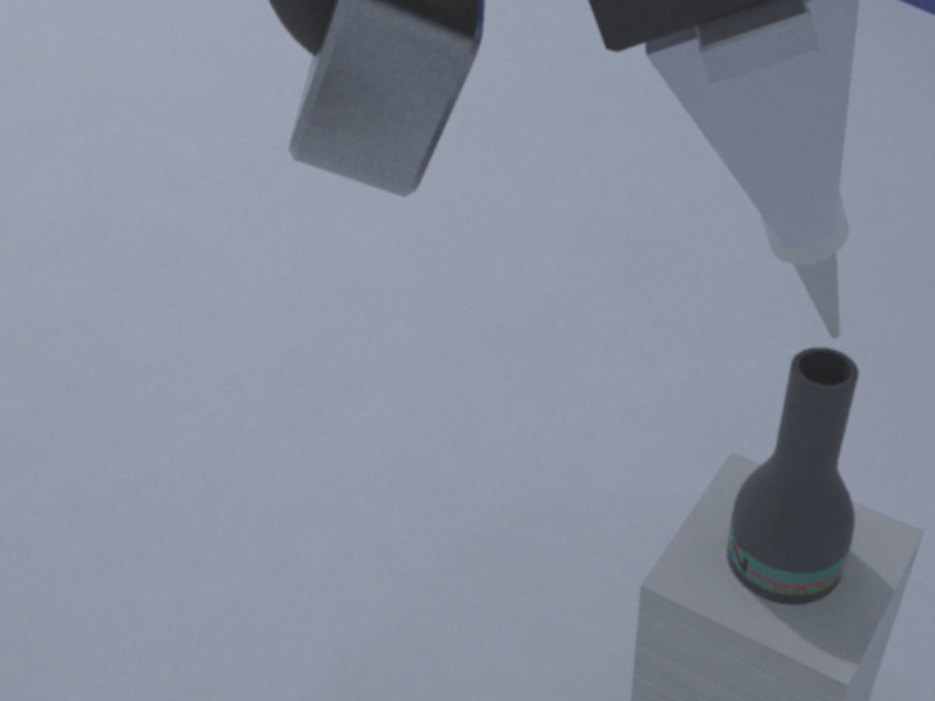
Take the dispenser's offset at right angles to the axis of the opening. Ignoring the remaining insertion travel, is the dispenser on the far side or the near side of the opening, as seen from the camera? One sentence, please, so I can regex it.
It is on the near side.

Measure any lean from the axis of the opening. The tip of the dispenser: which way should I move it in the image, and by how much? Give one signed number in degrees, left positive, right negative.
18°

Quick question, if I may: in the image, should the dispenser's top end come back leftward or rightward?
It should come back 18° rightward.

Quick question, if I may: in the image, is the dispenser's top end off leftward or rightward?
It is off 18° leftward.

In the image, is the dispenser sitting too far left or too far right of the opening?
Right

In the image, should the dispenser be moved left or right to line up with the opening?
Left

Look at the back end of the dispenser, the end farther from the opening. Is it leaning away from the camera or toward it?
Toward it

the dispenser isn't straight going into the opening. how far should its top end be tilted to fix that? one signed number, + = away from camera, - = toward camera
+8°
